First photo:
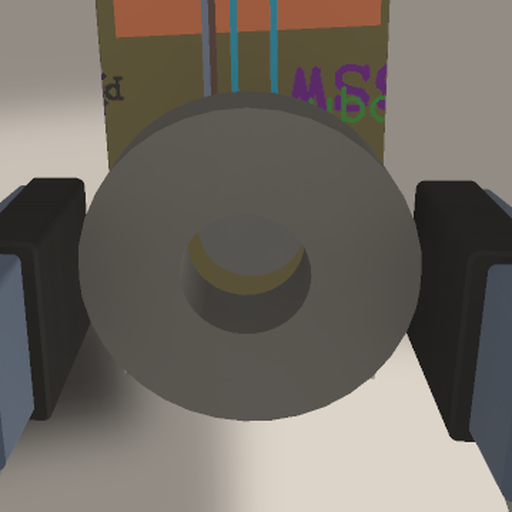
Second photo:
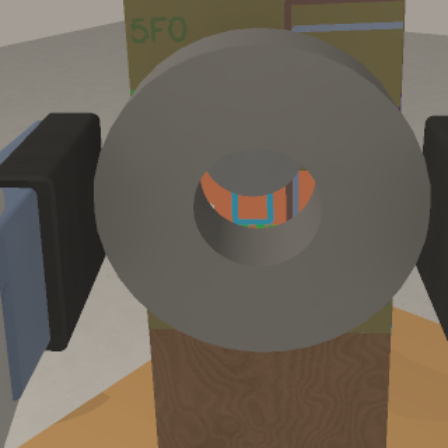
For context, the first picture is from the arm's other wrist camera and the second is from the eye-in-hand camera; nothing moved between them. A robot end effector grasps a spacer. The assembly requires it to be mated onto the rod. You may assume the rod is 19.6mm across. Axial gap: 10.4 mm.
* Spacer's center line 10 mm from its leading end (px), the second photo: (257, 199)
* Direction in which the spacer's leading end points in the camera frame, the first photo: [0.12, -0.31, 0.94]
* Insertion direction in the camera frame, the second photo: [0.12, -0.31, 0.94]
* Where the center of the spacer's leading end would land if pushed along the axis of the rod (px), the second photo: (257, 155)
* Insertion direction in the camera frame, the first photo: [0.12, -0.31, 0.94]
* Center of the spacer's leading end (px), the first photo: (245, 241)
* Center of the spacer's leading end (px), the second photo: (257, 175)
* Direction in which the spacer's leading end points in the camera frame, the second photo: [0.12, -0.31, 0.94]
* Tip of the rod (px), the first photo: (251, 227)
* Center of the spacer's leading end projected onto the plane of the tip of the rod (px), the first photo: (245, 220)
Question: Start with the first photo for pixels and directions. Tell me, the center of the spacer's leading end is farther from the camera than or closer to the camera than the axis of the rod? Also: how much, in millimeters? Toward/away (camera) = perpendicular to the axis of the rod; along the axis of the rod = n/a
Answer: Closer, 1.3 mm
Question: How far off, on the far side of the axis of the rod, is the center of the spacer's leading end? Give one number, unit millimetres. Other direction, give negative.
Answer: -1.3
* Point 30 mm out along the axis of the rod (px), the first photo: (251, 300)
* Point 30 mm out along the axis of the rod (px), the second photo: (249, 217)
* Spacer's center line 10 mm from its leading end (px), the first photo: (244, 265)
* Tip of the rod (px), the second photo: (252, 148)
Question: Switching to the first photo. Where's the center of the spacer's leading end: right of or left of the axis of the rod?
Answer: Left
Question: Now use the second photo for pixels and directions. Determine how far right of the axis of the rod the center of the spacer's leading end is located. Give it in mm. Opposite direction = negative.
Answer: 1.1
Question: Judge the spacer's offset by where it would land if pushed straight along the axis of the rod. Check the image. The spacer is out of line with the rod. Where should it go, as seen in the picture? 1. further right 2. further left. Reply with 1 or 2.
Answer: 2
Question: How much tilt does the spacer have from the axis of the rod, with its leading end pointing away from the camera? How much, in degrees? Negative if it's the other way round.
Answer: 0
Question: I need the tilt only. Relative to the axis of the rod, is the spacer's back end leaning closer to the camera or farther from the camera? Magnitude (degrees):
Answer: 0 deg
